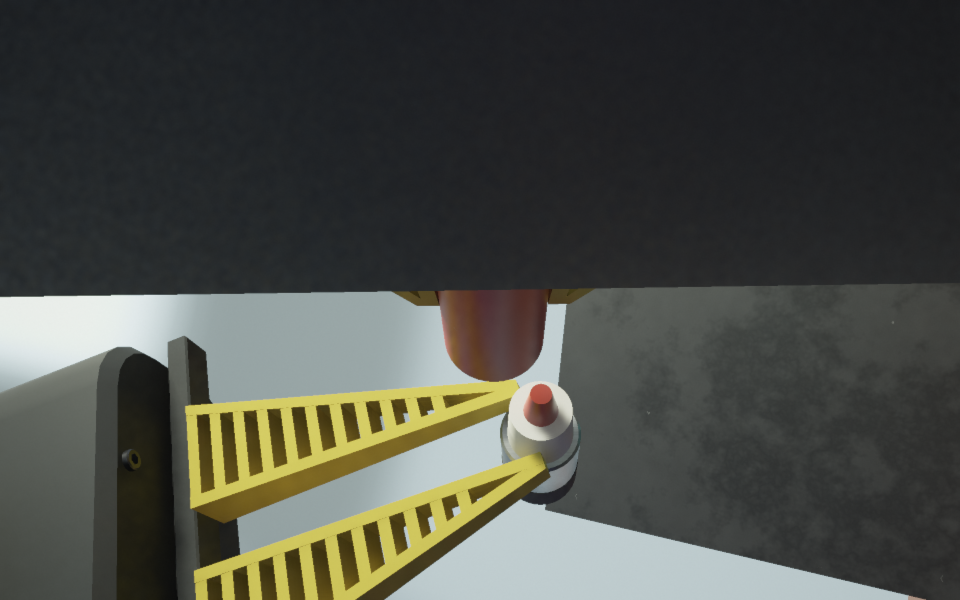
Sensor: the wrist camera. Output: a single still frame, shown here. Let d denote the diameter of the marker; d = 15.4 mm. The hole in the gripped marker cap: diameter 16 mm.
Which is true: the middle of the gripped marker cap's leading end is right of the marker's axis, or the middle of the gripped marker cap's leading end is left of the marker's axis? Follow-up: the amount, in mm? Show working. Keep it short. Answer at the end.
Leading end at (494, 337), marker at (541, 393)
Gap along the axis ≈ 15.7 mm
Pushed straight on, it lands at (497, 371)
Its miss has a component of 42.7 px left
Scale that way ≈ 4.75 px/mm
Offset = 42.7 / 4.75 = 9.0 mm
Answer: 9.0 mm left
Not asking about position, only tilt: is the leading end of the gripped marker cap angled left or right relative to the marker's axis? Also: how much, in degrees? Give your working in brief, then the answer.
Leading end at (494, 337)
10 mm back along its center line: (493, 311)
If it were straight, that would be at (491, 312)
The difference has a component of 2.1 px right
At about 5.46 px/mm, that's 2.1 / 5.46 = 0.4 mm
Its rear end leans asin(0.4 / 10) = 2° that way, so its leading end points left
Answer: 2° left
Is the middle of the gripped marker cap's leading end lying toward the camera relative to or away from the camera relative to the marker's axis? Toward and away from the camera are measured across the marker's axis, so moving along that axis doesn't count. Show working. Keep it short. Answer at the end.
Leading end at (494, 337), marker at (541, 393)
Gap along the axis ≈ 15.7 mm
Pushed straight on, it lands at (497, 371)
Its miss has a component of 23.9 px away from the camera
Scale that way ≈ 4.36 px/mm
Offset = 23.9 / 4.36 = 5.5 mm
Answer: Away
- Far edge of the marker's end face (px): (540, 383)
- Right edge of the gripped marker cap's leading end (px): (543, 336)
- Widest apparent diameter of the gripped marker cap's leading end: 98 px
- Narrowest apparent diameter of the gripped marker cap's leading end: 87 px
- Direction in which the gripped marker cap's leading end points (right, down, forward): [0.02, 0.51, 0.86]
